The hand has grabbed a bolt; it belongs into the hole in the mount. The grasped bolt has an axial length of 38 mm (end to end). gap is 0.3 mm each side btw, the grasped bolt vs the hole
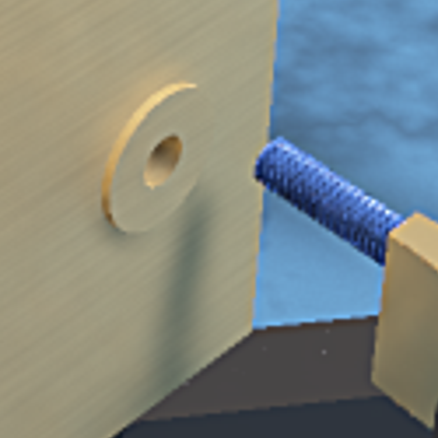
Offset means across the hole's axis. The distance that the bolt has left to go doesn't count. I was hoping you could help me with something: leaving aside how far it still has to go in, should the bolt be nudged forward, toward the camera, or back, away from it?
forward

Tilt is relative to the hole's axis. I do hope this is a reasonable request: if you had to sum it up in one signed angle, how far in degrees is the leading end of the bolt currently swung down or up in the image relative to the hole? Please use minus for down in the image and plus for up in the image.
+4.9°

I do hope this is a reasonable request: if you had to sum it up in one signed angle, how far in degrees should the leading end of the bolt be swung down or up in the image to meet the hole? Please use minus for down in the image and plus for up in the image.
-4.9°

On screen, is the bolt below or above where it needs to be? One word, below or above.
above

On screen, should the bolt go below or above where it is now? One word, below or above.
below

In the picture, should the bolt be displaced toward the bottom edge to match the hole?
Yes
